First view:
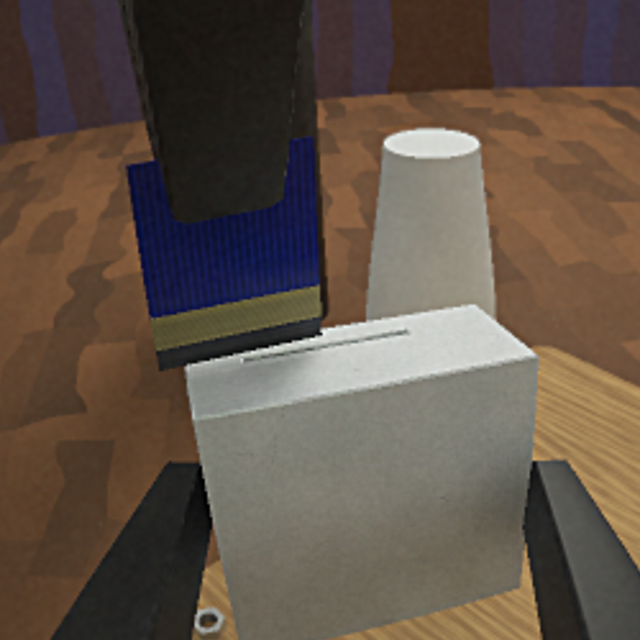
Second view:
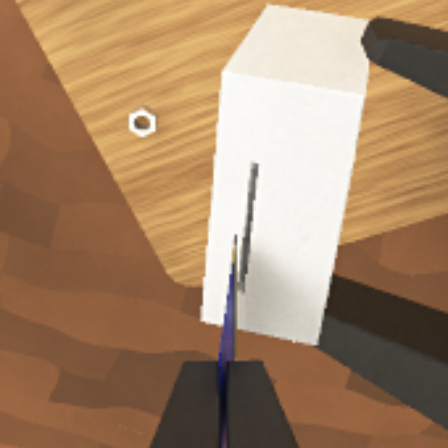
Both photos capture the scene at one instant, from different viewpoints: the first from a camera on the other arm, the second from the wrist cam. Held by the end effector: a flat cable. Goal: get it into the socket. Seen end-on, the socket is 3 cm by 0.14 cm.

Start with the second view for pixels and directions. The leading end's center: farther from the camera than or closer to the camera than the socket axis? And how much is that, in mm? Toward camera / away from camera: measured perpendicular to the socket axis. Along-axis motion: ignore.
14.8 mm farther
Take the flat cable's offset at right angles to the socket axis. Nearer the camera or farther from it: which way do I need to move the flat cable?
Nearer the camera.
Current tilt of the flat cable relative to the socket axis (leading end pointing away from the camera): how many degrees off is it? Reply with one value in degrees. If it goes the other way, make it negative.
2.1
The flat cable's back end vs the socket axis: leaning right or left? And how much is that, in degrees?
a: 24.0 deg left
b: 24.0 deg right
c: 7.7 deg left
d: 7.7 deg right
d
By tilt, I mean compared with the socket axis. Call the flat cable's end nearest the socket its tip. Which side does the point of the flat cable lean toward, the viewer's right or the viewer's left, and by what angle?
The viewer's left, 7.7°
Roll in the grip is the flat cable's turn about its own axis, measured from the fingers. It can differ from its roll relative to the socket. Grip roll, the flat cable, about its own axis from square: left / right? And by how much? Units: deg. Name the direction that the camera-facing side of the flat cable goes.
0.2 deg right
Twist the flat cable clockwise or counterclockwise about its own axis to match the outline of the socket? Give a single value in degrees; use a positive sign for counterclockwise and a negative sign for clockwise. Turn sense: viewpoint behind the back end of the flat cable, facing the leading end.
-5.8
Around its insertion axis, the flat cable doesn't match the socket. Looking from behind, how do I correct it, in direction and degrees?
Clockwise by 5.8°
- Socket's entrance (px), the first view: (327, 345)
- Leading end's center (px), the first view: (241, 352)
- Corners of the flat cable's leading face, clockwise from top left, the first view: (162, 368), (317, 334), (318, 336), (163, 370)
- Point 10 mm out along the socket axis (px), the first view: (322, 291)
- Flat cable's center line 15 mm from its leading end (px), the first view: (233, 273)
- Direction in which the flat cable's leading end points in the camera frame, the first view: [0.03, 0.84, 0.54]
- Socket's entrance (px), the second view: (247, 231)
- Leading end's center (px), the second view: (236, 294)
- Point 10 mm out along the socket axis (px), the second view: (237, 258)
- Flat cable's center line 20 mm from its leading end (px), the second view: (228, 357)
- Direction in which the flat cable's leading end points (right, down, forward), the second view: [0.15, -0.55, 0.82]
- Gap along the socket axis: 1.2 mm
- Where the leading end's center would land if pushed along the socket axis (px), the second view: (237, 291)
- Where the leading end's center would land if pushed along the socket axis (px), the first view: (242, 358)
